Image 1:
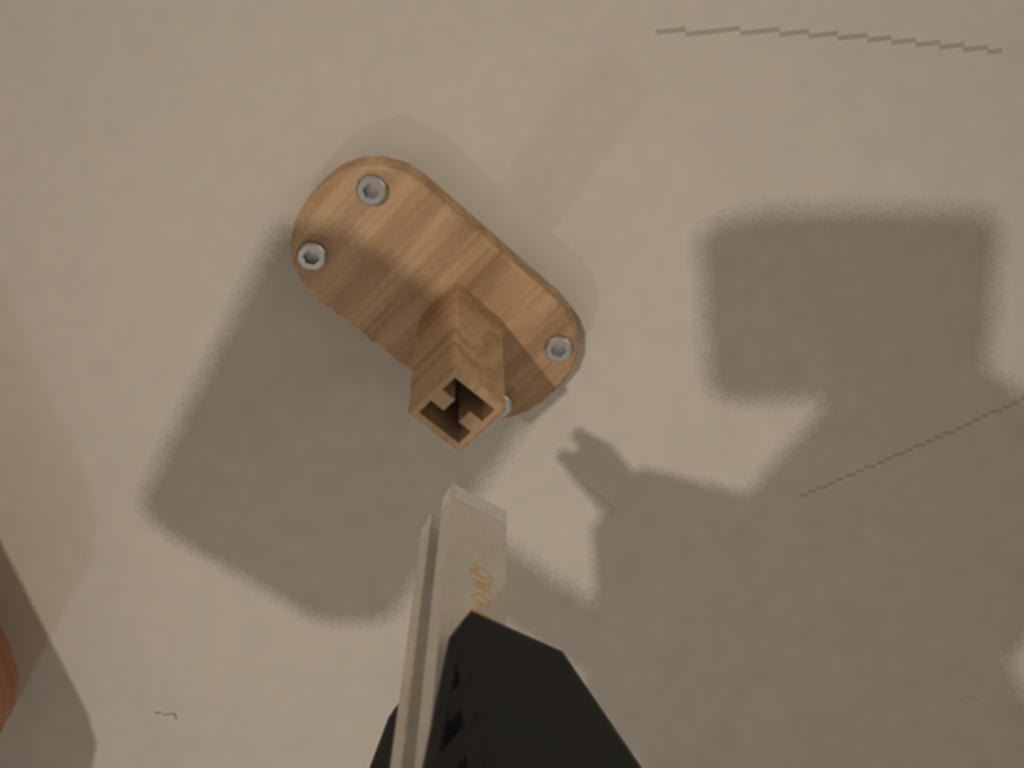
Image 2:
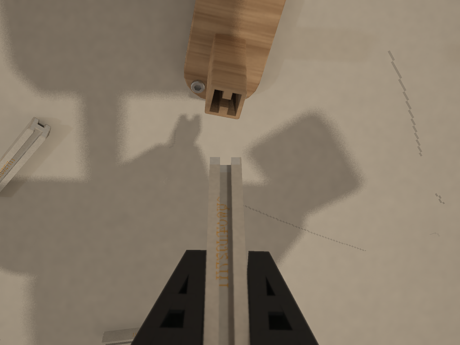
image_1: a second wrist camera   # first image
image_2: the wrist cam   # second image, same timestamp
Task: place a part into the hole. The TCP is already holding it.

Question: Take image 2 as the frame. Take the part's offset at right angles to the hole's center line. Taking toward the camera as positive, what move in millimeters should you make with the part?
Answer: 1.1 mm
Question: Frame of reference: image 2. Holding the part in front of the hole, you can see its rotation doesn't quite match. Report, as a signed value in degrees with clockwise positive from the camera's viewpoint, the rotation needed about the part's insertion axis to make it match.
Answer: +12 degrees
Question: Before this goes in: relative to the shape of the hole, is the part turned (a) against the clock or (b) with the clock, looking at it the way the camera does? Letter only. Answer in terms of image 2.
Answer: a
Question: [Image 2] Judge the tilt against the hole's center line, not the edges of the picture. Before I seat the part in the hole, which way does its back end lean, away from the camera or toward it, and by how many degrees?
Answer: Toward the camera, by 3 degrees.
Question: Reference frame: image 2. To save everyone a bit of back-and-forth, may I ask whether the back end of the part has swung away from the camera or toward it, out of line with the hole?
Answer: Toward
